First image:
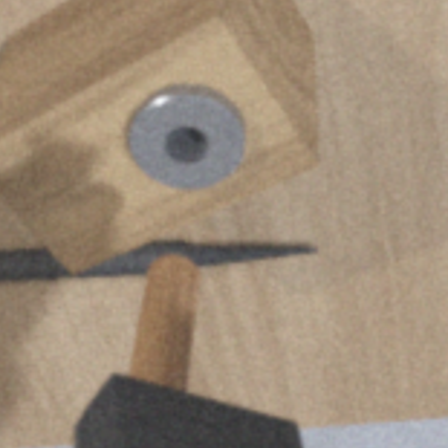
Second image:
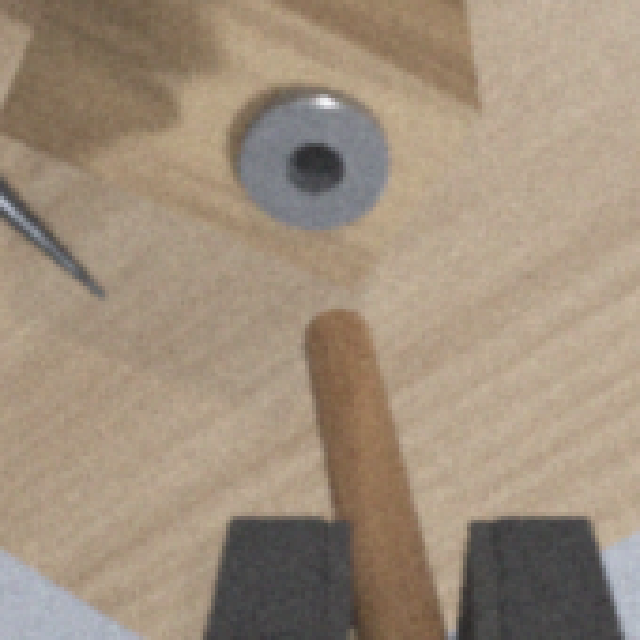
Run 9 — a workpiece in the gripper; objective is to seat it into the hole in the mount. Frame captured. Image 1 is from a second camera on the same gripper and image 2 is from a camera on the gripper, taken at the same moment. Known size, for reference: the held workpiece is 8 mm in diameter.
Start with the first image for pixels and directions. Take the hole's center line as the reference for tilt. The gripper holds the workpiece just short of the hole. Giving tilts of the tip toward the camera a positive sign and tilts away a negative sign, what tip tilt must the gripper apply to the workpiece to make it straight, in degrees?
+9°

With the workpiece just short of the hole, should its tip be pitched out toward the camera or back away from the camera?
Out toward the camera

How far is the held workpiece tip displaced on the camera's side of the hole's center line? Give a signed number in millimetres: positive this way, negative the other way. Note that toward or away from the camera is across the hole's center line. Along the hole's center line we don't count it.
3.5

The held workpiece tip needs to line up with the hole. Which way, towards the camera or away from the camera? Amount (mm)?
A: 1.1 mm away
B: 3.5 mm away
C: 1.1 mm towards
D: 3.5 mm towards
B
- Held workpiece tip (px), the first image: (173, 277)
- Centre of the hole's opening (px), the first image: (186, 145)
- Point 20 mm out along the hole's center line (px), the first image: (177, 216)
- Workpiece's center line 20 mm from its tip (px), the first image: (160, 361)
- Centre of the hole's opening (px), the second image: (314, 169)
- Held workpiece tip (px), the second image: (336, 337)
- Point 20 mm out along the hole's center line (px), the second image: (310, 252)
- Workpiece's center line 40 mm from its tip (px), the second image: (390, 586)
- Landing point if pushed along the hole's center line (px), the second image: (339, 164)
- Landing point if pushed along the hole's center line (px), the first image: (191, 129)
